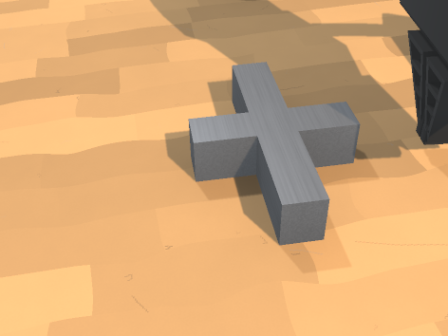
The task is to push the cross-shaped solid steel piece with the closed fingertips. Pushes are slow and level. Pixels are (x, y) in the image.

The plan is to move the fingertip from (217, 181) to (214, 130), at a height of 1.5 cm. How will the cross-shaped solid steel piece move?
It slides, and turns clockwise by about 30° (seen from above).
